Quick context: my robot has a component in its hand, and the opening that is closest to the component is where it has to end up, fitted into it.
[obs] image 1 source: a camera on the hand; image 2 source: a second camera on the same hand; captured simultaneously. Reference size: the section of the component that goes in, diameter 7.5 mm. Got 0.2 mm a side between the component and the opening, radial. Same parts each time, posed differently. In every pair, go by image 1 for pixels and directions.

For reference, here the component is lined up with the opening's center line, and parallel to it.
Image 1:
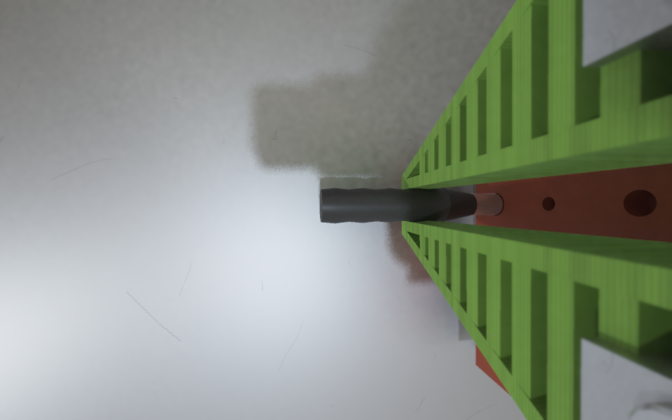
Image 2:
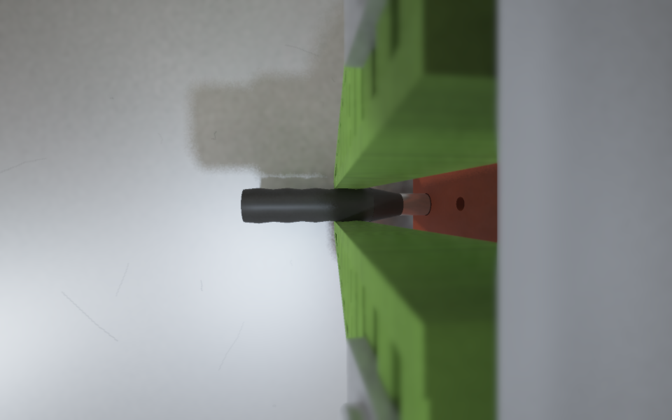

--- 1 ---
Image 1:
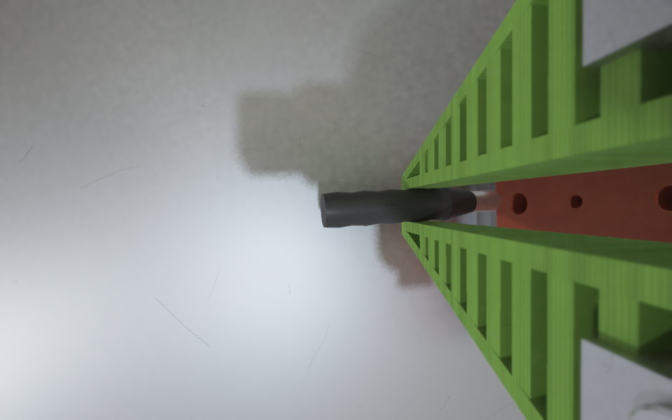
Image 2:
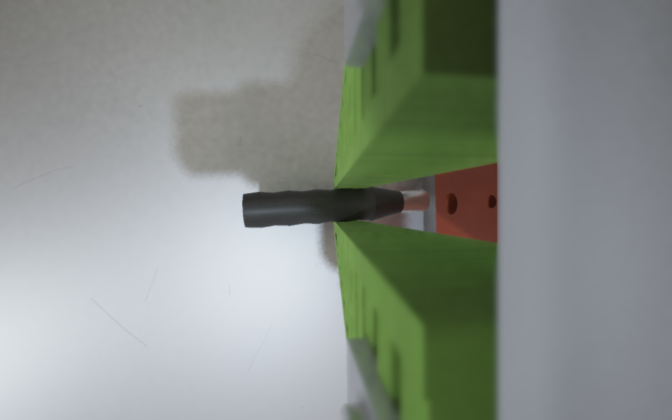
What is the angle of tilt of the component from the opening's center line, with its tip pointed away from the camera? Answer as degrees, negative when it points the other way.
2.2

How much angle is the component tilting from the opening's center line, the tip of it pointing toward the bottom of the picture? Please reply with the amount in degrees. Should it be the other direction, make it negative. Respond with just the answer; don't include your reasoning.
-1.8

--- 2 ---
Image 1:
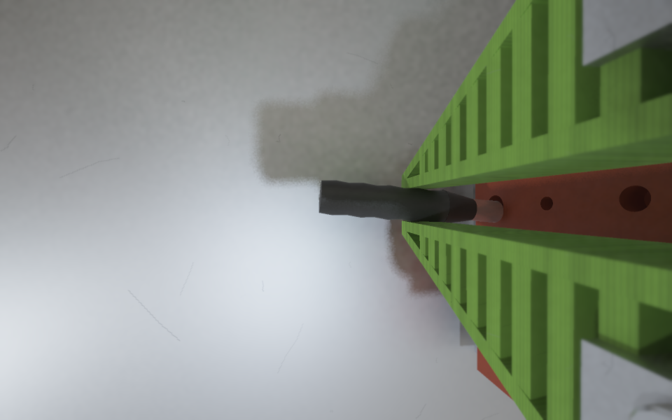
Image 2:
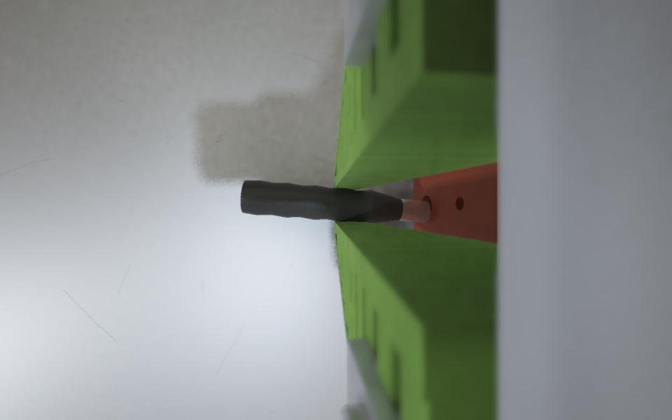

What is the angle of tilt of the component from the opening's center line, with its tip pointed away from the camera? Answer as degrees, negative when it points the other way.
-1.4

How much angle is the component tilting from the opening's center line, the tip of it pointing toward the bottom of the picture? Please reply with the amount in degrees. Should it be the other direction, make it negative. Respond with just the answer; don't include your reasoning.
4.3

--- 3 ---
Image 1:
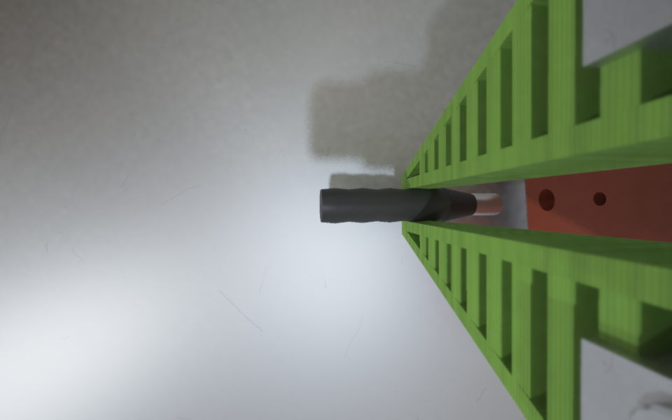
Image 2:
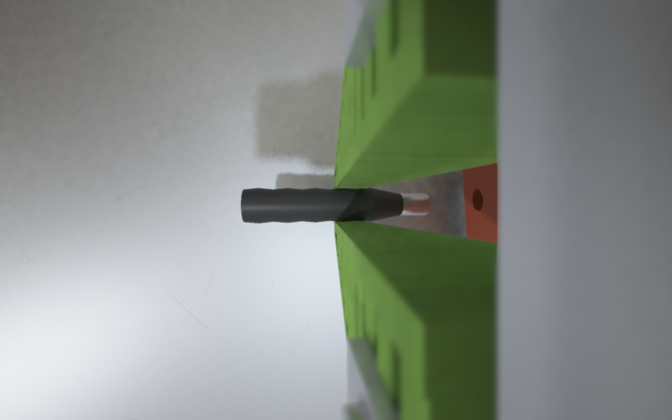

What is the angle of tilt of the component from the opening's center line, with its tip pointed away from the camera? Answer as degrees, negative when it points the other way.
10.3

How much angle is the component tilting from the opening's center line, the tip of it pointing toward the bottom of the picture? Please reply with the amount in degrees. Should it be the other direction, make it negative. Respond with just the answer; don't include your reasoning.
3.5

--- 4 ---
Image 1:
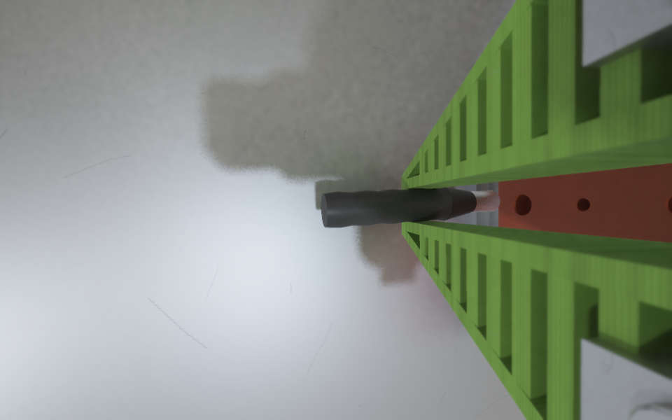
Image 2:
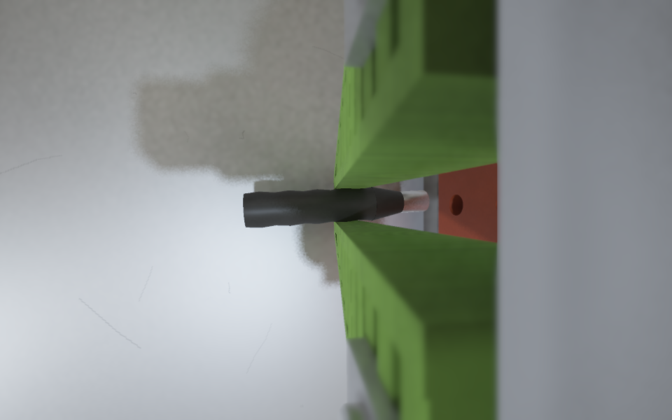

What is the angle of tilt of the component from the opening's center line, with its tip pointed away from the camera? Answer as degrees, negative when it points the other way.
-0.5

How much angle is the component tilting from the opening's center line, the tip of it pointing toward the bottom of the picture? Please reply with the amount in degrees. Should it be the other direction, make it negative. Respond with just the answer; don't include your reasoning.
-2.6
